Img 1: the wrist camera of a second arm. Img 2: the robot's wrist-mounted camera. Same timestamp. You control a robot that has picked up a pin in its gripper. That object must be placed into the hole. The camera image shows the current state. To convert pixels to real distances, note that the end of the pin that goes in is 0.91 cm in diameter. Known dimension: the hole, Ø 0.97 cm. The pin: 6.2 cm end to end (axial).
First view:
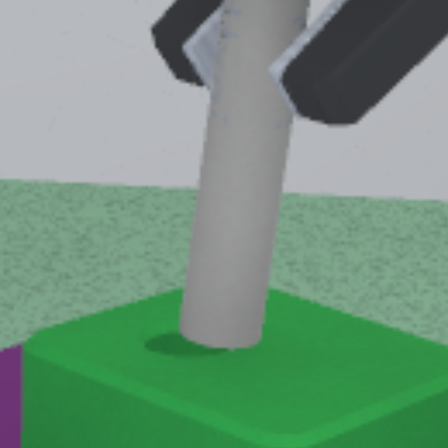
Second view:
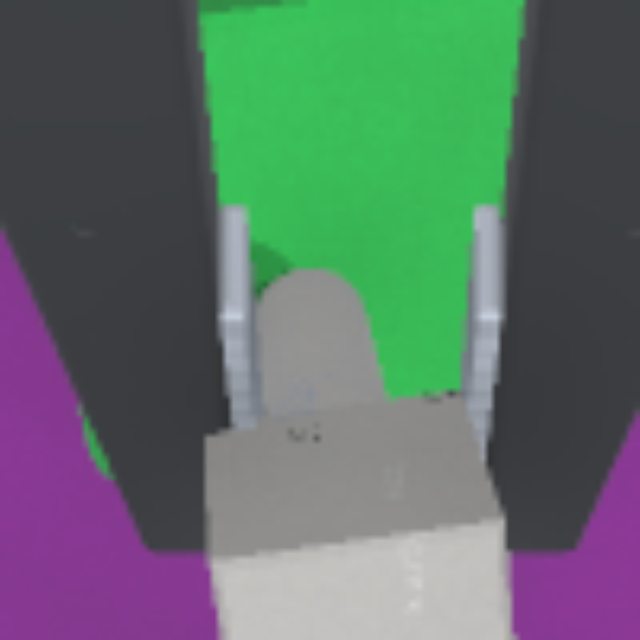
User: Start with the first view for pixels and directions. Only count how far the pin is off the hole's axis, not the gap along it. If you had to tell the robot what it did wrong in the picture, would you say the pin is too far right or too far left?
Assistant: I'd say it's too far right.

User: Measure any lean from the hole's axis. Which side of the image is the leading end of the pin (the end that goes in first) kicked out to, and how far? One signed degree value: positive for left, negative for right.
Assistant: 5.4°

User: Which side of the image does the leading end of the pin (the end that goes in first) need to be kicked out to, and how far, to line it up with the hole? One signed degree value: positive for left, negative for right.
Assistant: -5.4°

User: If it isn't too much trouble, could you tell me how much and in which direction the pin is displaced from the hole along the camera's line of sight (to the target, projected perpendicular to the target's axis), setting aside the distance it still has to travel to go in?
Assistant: 5 mm toward the camera

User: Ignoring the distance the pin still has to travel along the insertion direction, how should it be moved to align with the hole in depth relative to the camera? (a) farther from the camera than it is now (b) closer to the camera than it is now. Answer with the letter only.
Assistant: a

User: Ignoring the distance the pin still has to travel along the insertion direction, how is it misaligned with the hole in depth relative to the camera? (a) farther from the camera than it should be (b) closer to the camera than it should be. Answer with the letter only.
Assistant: b
